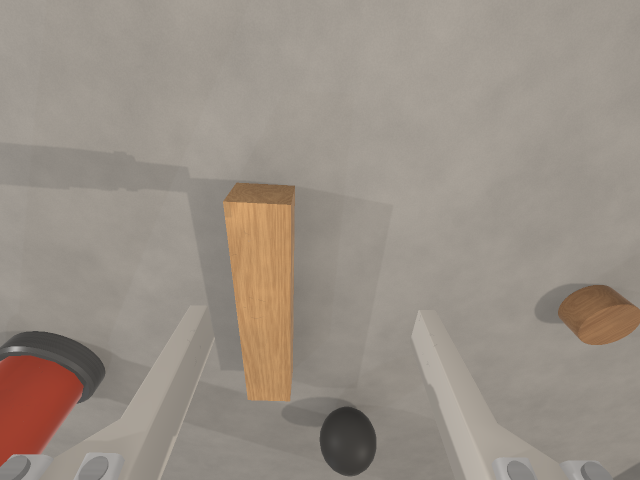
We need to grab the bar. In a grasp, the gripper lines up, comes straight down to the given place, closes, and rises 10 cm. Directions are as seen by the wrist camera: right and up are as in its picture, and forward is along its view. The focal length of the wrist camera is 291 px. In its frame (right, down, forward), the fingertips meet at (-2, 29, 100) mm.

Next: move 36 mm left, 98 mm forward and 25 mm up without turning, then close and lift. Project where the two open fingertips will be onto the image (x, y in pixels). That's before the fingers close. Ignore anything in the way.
(213, 244) and (315, 247)

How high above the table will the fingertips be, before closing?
19 mm

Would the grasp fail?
No
